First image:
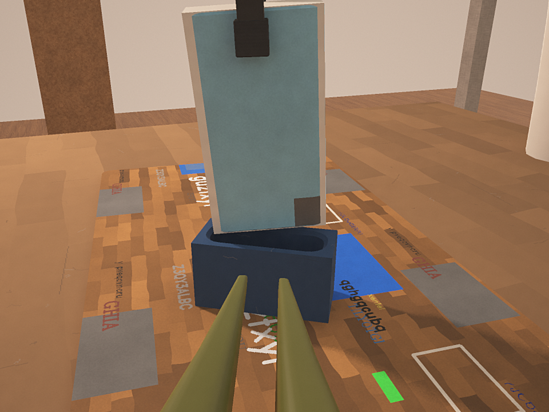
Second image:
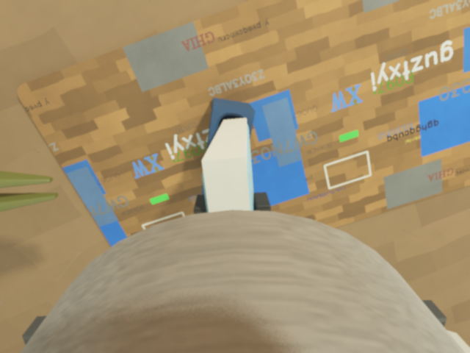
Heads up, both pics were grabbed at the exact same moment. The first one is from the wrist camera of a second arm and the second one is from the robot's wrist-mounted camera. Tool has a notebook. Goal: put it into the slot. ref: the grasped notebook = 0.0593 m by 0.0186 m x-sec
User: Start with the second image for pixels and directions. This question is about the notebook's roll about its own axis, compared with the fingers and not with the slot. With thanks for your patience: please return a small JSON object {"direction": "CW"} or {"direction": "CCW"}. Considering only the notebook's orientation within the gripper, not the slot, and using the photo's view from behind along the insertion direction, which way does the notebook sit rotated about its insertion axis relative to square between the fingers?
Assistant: {"direction": "CCW"}
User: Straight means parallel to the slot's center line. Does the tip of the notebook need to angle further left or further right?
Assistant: Further left
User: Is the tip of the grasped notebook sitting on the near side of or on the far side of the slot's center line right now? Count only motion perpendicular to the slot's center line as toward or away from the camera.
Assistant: far side
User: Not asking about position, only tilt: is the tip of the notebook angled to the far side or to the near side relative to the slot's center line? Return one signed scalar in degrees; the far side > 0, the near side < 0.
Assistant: 4.9
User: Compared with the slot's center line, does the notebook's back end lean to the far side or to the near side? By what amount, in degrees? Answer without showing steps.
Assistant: 4.9 degrees to the near side
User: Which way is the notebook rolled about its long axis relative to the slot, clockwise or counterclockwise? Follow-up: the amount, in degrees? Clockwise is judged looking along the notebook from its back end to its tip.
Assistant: 14.6 degrees counterclockwise
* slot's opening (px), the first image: [266, 236]
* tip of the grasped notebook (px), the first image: [270, 221]
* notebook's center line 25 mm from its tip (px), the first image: [267, 179]
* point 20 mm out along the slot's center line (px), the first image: [266, 201]
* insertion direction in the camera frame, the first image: [-0.01, 0.92, 0.40]
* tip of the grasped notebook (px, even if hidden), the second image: [238, 158]
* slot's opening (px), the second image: [227, 154]
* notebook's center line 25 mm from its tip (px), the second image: [237, 168]
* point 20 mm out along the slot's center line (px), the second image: [228, 163]
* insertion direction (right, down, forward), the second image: [-0.08, -0.39, 0.92]
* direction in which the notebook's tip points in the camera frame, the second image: [0.04, -0.34, 0.94]
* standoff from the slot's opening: 4.9 mm
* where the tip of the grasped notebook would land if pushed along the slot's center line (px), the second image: [238, 156]
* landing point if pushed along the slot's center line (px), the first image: [270, 229]
